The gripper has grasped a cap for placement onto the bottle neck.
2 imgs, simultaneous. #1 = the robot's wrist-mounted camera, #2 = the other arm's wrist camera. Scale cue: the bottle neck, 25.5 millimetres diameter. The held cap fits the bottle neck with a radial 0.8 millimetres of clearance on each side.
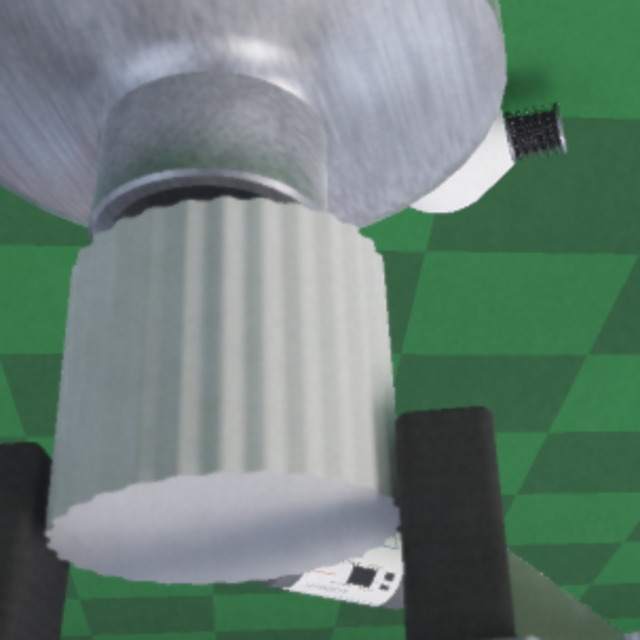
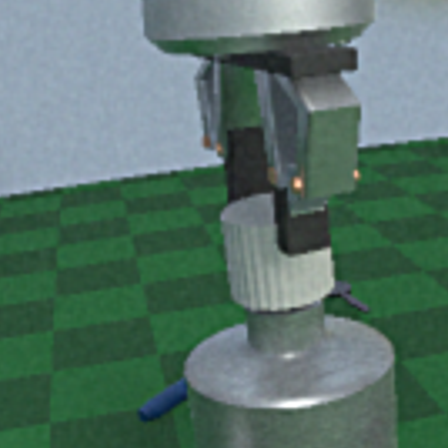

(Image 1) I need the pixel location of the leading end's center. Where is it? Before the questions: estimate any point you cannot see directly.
(231, 279)
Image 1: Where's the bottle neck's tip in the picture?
(209, 240)
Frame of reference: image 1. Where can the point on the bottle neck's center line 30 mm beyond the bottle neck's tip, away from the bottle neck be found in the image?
(191, 517)
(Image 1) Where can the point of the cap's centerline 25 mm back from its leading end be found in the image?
(229, 516)
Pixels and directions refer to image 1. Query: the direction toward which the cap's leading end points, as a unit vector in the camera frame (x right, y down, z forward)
[-0.10, -0.79, 0.60]
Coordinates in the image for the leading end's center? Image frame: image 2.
(282, 288)
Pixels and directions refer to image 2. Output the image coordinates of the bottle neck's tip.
(283, 298)
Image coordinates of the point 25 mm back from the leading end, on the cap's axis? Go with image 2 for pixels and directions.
(274, 213)
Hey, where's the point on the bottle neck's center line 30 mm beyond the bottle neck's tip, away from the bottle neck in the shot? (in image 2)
(275, 208)
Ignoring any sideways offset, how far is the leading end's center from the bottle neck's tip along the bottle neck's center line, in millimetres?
4.6 mm
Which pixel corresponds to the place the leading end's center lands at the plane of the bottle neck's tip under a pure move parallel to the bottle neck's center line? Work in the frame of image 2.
(283, 301)
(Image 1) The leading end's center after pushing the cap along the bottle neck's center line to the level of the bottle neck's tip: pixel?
(233, 243)
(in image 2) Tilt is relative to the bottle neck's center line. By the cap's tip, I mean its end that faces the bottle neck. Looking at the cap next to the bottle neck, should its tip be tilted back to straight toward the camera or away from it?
Its tip should be tilted back toward the camera.
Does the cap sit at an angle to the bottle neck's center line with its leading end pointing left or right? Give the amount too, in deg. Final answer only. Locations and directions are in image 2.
right, 1 degree
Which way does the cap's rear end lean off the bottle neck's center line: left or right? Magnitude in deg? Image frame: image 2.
left, 1 degree
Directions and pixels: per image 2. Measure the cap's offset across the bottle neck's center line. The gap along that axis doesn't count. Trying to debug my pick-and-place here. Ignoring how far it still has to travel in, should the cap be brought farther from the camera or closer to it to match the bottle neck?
Farther
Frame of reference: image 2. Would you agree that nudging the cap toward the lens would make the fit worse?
Yes
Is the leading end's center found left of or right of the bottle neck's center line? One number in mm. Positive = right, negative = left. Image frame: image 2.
0.1
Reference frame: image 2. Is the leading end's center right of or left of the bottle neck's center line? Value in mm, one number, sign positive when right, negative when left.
0.1
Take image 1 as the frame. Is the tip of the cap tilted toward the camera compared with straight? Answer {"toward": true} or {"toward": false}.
{"toward": true}
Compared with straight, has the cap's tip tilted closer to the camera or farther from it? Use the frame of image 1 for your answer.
Closer to the camera.
